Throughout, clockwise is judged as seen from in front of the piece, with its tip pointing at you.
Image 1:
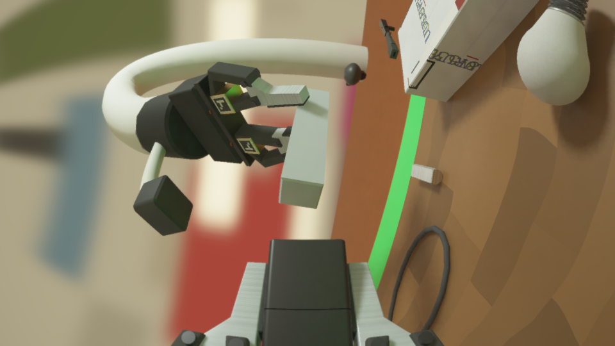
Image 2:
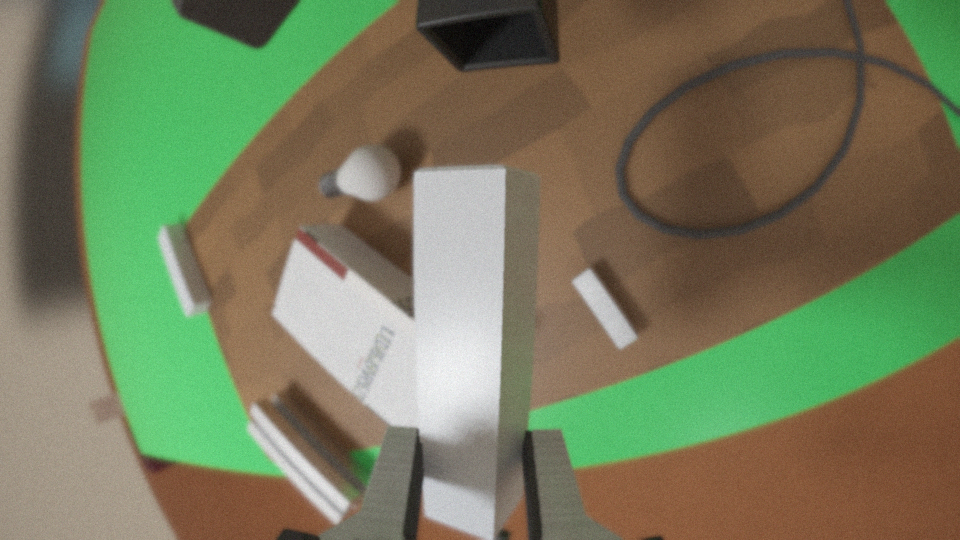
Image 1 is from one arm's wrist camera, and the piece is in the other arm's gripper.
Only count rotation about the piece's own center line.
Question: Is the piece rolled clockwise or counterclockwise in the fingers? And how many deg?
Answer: clockwise, 27°
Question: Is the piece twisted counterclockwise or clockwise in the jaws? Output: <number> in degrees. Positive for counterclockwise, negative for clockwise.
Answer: -27
